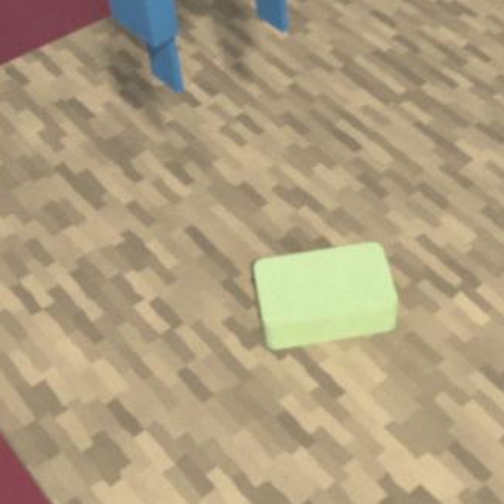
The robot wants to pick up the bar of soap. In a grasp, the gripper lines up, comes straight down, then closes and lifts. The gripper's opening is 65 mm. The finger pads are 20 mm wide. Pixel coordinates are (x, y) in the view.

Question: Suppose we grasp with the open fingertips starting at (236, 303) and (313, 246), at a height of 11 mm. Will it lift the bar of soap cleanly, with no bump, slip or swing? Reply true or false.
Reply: false
